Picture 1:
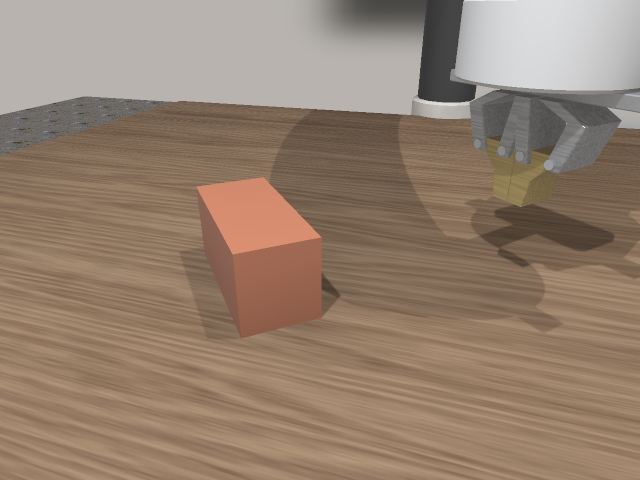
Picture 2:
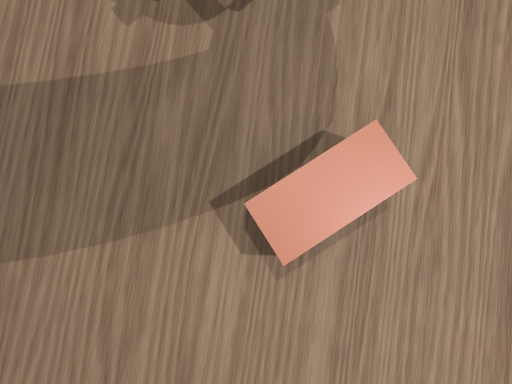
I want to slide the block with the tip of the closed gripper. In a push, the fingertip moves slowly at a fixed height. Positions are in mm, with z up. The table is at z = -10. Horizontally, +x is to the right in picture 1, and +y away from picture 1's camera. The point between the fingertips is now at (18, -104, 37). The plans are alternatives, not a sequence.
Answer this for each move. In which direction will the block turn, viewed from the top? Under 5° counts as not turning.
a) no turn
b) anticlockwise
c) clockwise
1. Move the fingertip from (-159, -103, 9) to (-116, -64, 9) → c
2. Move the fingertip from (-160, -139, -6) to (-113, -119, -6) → b
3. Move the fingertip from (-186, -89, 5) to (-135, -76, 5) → c
